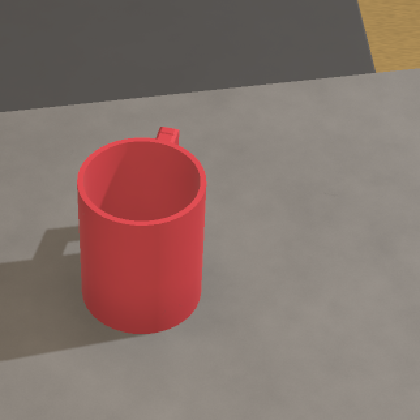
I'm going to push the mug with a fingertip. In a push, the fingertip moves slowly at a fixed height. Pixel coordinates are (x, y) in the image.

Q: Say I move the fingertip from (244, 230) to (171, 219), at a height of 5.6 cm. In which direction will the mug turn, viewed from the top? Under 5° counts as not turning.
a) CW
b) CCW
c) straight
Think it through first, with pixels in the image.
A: In the image, it goes mostly left.
The center of mass is at (144, 236). Projected to the push's height, it's at (144, 217).
The push's line passes through the center of mass.
Pushing left, through the center of mass, slides it with almost no turn.
Answer: c
